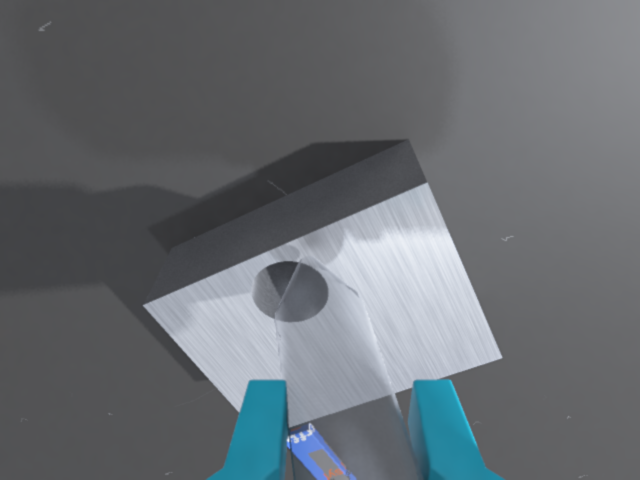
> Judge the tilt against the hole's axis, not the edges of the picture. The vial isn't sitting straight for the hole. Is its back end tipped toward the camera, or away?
Away

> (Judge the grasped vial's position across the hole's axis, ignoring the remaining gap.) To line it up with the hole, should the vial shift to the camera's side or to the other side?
the other side

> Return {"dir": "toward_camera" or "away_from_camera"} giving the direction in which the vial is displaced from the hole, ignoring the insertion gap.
{"dir": "toward_camera"}

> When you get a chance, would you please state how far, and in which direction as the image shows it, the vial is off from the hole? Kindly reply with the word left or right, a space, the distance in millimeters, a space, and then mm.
right 5.5 mm

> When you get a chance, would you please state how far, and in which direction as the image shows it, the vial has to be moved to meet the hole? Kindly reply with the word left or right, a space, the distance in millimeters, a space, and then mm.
left 5.5 mm

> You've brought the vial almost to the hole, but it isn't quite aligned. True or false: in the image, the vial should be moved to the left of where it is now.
True

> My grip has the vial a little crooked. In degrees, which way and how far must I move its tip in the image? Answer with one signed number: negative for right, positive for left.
-10.4°

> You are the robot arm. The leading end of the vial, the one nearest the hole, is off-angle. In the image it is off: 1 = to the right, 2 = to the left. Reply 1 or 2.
2
